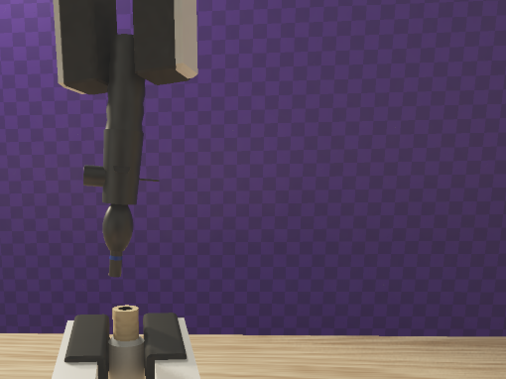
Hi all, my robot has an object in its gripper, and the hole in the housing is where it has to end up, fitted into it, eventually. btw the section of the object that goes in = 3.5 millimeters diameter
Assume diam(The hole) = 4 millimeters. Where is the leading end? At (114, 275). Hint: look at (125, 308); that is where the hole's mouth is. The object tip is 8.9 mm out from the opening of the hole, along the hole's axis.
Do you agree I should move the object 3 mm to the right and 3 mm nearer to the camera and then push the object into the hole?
No. Swing the object's back end 5° to the left and 3° further from the camera, pivoting on its leading end. Then make that move, and guide it straight in.

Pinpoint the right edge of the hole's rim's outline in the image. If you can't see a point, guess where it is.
(132, 308)

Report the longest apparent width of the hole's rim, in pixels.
14

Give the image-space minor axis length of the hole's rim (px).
4

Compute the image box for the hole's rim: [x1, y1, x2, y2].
[118, 306, 132, 310]

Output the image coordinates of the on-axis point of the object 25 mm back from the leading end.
(120, 186)

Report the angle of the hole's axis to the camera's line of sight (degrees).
76

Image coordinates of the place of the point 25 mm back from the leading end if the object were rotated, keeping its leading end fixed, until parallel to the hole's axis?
(112, 186)

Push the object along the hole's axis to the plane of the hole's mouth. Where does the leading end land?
(115, 306)

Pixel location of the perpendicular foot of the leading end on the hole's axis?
(124, 277)
